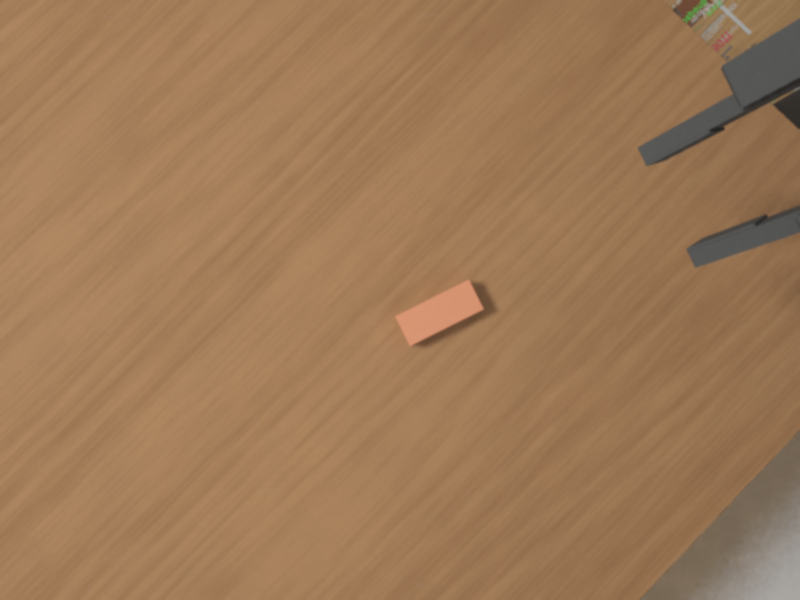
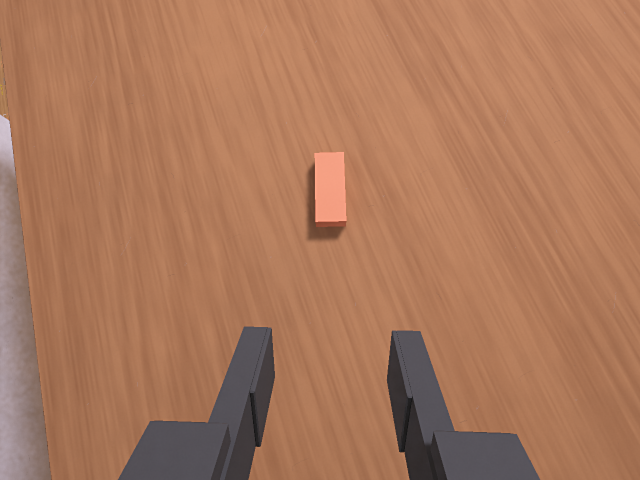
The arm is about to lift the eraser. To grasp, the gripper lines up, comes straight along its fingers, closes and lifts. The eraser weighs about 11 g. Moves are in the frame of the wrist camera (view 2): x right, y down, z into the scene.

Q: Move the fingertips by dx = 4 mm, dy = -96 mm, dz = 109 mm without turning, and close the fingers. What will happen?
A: The fingers miss it, and close on air.
